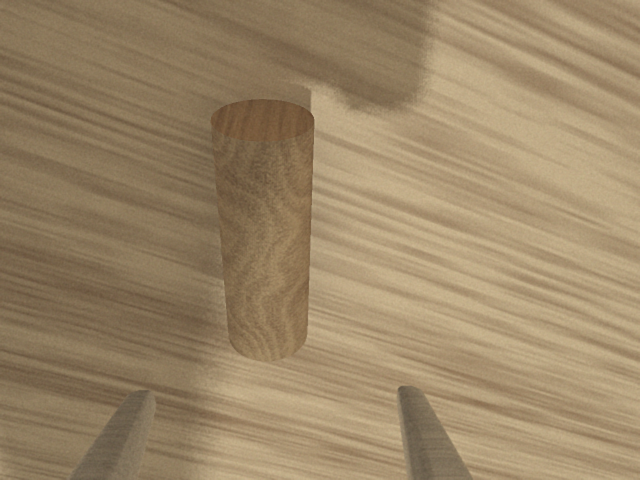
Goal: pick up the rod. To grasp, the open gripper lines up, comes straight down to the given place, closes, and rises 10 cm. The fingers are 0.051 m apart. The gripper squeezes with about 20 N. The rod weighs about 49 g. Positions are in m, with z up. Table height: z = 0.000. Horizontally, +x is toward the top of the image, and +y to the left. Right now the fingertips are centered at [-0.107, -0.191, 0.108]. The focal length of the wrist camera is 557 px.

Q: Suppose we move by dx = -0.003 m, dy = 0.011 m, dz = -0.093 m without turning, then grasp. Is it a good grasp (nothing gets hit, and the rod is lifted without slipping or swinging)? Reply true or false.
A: true

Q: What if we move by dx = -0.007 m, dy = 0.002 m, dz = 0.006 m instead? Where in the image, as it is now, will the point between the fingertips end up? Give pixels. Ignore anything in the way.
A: [267, 443]

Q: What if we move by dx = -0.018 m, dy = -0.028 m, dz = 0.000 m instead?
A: [401, 445]

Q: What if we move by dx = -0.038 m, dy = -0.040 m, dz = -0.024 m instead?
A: [425, 411]

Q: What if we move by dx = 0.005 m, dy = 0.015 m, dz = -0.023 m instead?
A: [215, 304]

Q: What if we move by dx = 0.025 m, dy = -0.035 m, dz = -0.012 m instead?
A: [447, 266]

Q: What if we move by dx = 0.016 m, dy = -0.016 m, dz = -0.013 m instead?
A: [349, 298]
